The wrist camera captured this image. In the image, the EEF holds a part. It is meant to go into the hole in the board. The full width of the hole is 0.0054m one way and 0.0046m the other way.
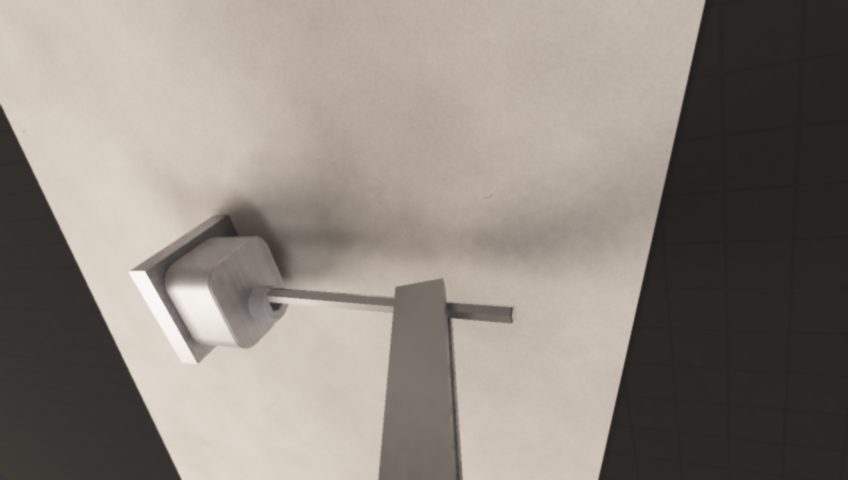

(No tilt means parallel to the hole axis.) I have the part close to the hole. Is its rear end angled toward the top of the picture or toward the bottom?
Bottom

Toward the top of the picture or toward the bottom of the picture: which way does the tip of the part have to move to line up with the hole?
down

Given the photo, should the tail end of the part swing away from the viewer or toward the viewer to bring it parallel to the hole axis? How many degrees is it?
toward, 1°

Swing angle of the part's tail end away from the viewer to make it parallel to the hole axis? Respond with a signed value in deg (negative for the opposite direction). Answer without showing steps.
-1

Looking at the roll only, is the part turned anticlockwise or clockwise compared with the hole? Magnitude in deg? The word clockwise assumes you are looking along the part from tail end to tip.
anticlockwise, 3°

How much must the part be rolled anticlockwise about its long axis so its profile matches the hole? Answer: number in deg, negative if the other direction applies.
-3

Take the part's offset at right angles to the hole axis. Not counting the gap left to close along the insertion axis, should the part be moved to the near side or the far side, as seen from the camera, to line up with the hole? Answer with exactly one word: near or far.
far

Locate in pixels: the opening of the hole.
(276,302)

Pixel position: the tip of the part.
(271,294)

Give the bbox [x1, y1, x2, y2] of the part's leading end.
[266, 288, 276, 301]

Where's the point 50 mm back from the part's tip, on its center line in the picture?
(416,306)

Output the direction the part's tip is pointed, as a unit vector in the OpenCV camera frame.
[-0.90, -0.02, 0.43]

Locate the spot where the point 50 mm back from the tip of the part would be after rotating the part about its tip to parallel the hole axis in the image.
(415,300)
